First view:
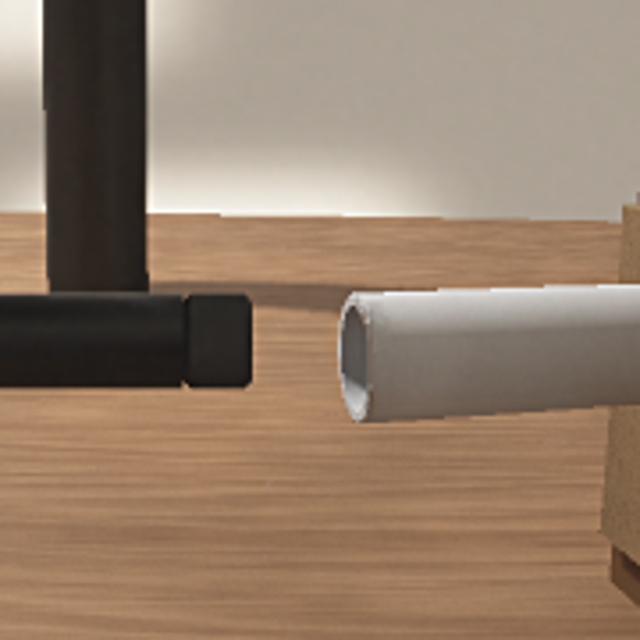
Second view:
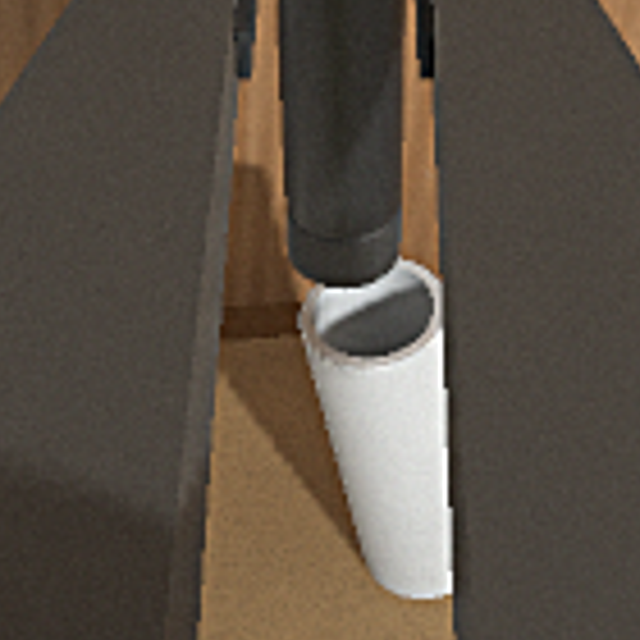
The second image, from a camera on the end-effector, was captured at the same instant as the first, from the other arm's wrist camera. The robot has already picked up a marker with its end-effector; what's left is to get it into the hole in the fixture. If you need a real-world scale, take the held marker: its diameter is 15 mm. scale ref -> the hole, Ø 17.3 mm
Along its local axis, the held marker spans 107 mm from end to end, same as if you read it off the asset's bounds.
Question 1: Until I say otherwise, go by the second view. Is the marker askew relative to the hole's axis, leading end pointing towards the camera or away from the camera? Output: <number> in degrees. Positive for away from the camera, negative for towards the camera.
2
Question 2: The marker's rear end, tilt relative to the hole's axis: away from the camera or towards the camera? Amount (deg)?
2° towards
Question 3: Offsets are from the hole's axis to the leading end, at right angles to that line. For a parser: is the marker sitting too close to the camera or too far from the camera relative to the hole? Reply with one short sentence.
It is too close to the camera.
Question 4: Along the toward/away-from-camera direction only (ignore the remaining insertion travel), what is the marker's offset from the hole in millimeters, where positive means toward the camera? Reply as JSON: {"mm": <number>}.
{"mm": 4}
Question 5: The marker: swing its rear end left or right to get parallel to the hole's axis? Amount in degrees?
8° left
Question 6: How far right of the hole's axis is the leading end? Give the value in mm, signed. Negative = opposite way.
-2
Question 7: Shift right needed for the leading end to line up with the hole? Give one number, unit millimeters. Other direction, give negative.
2
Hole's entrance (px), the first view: [354, 358]
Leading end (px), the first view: [251, 341]
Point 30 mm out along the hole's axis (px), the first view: [171, 367]
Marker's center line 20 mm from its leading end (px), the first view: [124, 341]
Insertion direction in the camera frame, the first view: [0.96, -0.03, 0.29]
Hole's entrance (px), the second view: [373, 310]
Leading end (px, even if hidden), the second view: [343, 251]
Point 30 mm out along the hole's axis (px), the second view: [341, 162]
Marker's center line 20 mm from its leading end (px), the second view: [342, 143]
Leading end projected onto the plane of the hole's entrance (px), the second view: [362, 333]
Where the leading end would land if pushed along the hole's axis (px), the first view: [357, 336]
